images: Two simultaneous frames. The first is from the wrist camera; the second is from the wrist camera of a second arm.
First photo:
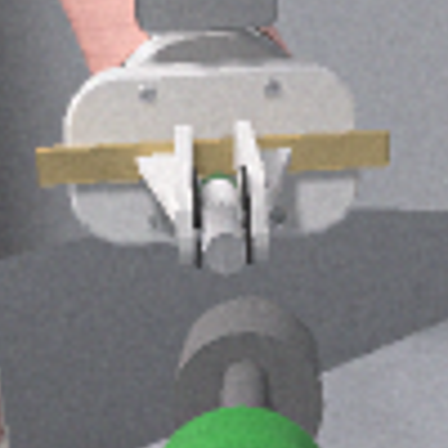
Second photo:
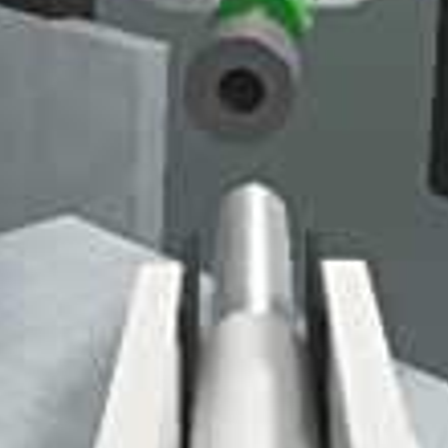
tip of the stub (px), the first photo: (226, 253)
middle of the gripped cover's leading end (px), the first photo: (250, 364)
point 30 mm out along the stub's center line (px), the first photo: (230, 289)
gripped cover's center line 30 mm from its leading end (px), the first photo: (245, 436)
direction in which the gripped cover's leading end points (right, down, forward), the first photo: [0.00, -0.21, 0.98]
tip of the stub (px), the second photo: (251, 218)
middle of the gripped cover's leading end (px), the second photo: (240, 91)
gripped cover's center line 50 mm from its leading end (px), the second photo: (256, 29)
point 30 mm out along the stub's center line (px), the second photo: (250, 141)
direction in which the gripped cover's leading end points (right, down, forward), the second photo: [-0.03, 0.18, -0.98]
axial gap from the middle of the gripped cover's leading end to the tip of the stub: 66.2 mm
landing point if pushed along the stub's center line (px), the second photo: (238, 238)
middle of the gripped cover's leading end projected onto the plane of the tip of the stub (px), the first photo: (235, 265)
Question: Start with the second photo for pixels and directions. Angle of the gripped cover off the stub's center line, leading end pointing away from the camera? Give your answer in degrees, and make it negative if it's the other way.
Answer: 0
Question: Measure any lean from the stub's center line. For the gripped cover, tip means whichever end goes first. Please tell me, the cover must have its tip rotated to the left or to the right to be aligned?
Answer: To the right.
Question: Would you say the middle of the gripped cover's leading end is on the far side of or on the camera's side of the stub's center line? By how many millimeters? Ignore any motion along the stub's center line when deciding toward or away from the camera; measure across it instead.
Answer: far side, 2.3 mm
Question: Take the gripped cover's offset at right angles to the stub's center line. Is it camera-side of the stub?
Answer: No.
